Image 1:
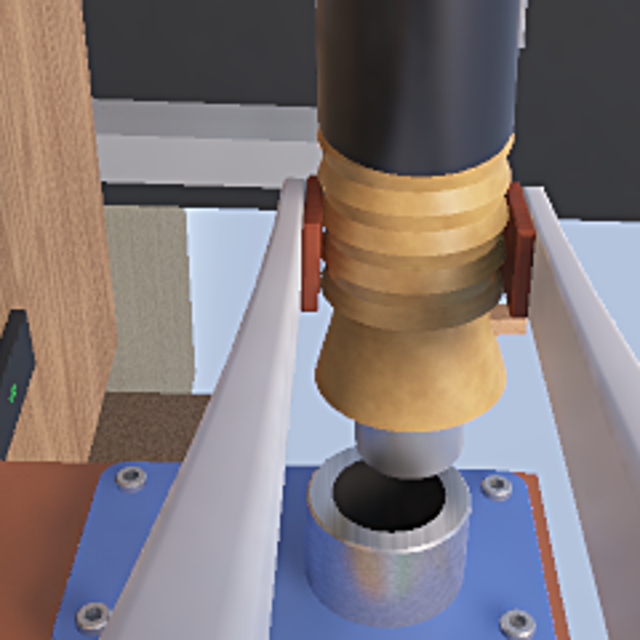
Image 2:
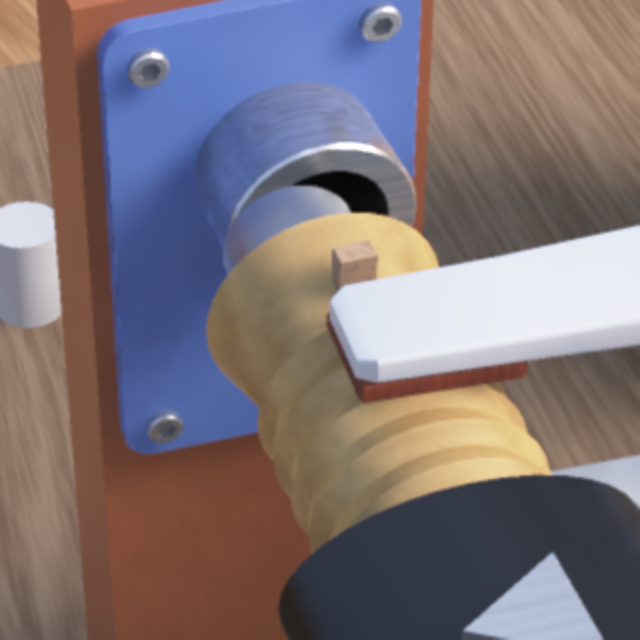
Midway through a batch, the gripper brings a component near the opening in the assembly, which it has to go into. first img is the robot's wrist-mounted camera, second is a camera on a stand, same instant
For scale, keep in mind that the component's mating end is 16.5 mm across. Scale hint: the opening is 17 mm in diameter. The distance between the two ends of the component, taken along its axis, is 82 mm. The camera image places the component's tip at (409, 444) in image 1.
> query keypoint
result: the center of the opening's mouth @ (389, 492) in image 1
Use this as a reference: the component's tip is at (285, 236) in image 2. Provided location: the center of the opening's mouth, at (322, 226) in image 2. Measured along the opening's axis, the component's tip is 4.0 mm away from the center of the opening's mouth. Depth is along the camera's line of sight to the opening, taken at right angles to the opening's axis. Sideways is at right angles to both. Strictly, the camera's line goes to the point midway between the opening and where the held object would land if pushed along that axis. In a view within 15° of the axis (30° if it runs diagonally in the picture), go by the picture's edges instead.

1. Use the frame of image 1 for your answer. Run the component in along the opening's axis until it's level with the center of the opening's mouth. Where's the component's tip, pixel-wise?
(407, 465)
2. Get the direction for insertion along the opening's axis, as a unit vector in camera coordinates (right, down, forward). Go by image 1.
[-0.05, 0.91, 0.42]
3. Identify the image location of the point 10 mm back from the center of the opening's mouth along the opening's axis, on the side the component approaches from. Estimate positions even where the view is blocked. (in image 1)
(392, 438)
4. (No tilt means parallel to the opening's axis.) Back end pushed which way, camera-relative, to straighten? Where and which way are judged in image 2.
Toward the camera.
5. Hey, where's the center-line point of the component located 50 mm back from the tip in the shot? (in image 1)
(414, 145)
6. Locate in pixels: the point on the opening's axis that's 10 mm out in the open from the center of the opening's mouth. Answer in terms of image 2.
(351, 275)
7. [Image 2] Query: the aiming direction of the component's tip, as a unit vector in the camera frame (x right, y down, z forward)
[-0.16, -0.60, 0.78]
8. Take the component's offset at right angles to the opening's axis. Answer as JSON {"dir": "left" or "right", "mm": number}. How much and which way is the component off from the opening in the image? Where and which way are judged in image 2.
{"dir": "left", "mm": 4.5}
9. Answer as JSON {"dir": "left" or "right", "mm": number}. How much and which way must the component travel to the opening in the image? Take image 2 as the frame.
{"dir": "right", "mm": 4.5}
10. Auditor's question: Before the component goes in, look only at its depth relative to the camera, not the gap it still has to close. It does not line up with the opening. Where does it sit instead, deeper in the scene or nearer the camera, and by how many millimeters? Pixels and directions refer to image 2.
Nearer the camera, 5.1 mm
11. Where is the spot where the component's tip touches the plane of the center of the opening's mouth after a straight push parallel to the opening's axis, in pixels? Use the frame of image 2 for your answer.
(275, 217)
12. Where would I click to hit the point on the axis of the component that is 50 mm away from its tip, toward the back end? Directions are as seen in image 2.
(443, 536)
